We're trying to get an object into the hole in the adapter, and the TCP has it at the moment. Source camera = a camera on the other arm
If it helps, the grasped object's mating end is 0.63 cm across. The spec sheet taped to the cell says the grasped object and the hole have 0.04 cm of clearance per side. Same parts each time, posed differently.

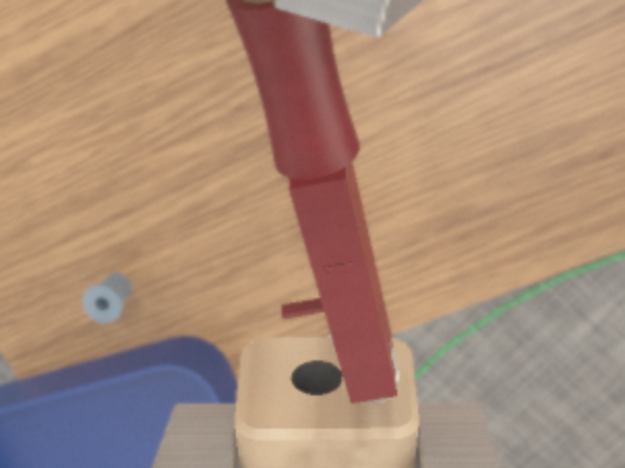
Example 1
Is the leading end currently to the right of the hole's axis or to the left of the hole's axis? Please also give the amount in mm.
right, 8.3 mm
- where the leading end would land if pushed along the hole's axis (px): (379, 398)
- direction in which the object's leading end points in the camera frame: [0.21, 0.69, 0.70]
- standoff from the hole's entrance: 0.5 mm

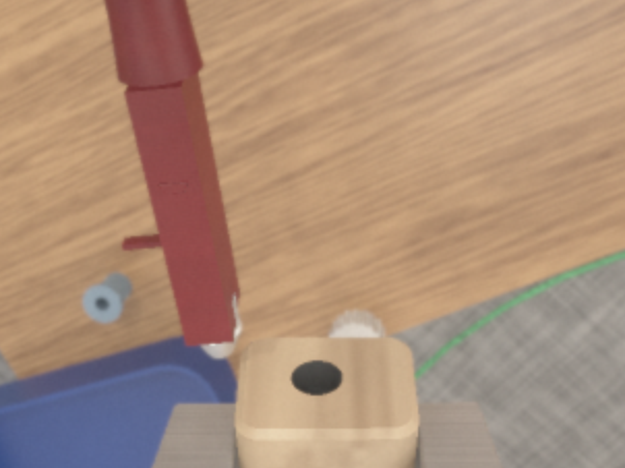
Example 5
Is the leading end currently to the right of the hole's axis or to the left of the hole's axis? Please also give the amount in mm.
left, 12.4 mm
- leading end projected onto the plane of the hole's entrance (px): (224, 381)
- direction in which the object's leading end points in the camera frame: [0.10, 0.78, 0.62]
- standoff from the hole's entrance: 5.4 mm

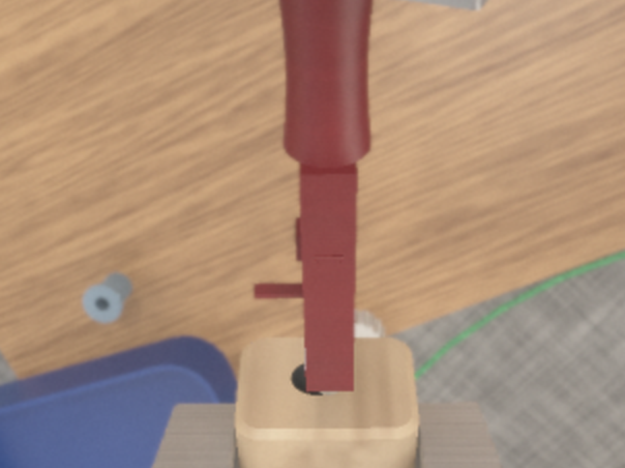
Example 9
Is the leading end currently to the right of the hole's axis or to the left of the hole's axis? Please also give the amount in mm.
right, 1.6 mm
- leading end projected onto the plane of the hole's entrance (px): (329, 391)
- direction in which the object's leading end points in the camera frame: [0.00, 0.68, 0.73]
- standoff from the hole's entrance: 1.0 mm

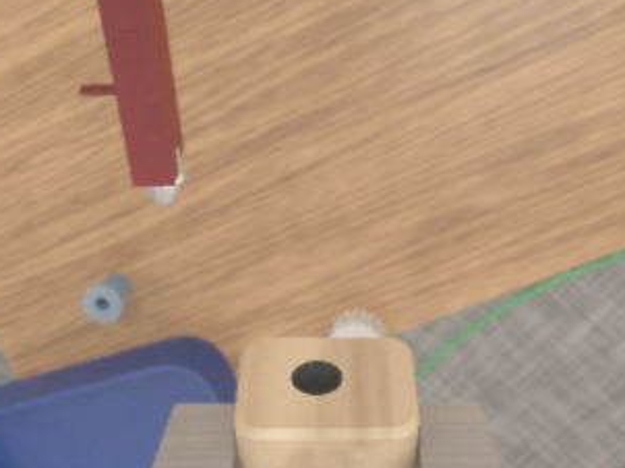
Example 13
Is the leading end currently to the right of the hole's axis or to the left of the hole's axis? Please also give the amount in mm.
left, 18.9 mm
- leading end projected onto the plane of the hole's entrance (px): (174, 263)
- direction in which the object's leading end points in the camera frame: [0.02, 0.73, 0.68]
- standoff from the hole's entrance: 11.7 mm

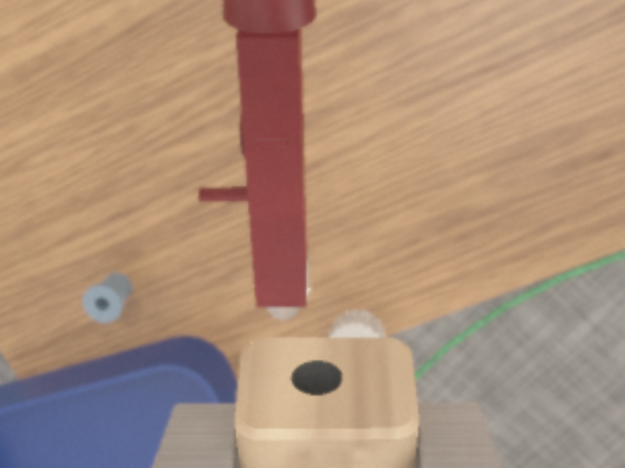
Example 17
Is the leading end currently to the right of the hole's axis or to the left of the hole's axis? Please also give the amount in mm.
left, 4.0 mm
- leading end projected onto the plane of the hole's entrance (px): (287, 384)
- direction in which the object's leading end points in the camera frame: [0.00, 0.73, 0.69]
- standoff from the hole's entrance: 12.3 mm
